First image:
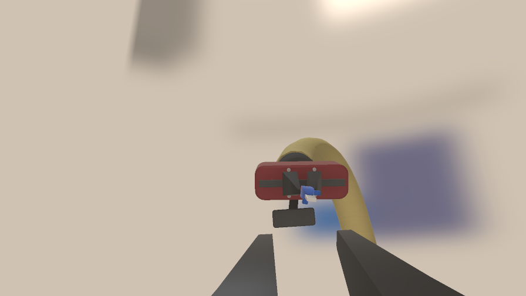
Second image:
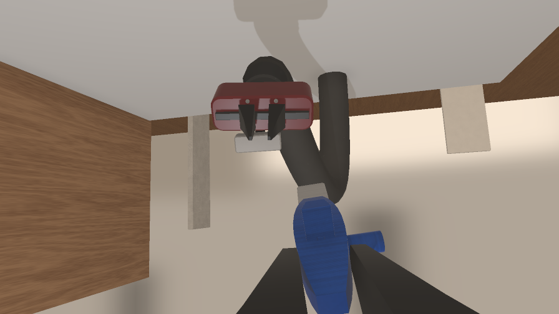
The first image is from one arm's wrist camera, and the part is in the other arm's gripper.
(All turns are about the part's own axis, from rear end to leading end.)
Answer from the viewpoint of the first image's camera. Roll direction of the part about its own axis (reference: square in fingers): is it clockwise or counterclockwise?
Clockwise

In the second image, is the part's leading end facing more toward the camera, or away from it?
Away

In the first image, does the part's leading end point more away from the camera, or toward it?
Toward
